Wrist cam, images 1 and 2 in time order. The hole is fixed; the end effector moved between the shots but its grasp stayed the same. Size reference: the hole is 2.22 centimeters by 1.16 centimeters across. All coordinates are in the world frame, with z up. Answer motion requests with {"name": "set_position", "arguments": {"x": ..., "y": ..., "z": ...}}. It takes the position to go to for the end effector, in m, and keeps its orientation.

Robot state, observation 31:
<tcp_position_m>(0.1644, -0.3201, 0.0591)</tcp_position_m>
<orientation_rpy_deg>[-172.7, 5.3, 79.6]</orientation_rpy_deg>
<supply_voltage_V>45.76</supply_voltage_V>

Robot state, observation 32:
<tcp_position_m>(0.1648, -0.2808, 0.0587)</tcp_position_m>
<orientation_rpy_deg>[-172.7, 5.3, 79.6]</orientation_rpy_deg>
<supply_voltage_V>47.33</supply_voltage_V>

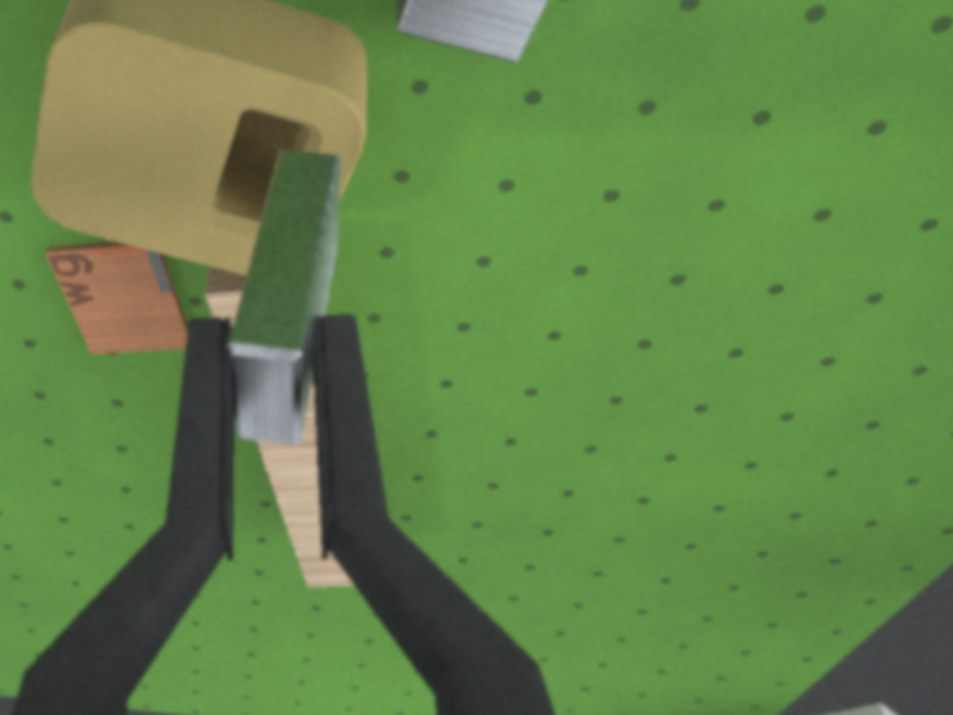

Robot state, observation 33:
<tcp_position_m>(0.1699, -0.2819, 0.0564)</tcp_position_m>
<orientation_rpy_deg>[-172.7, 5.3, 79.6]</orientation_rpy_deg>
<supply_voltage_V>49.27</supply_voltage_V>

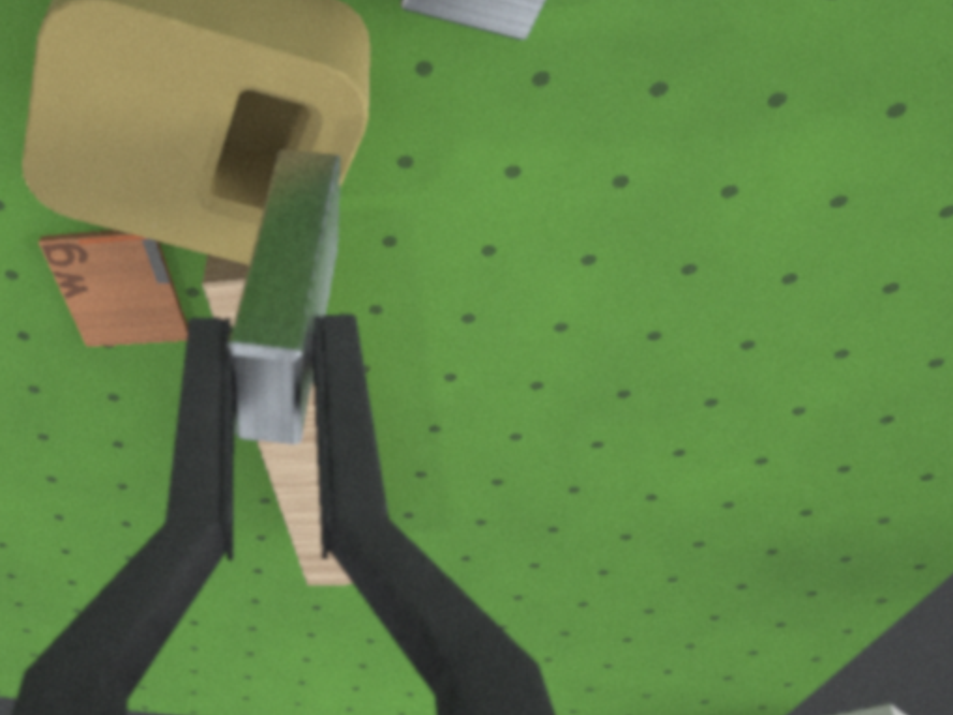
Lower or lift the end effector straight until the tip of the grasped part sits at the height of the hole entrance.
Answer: {"name": "set_position", "arguments": {"x": 0.1699, "y": -0.2819, "z": 0.0501}}
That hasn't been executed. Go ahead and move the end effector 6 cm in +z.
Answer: {"name": "set_position", "arguments": {"x": 0.1699, "y": -0.2819, "z": 0.1164}}
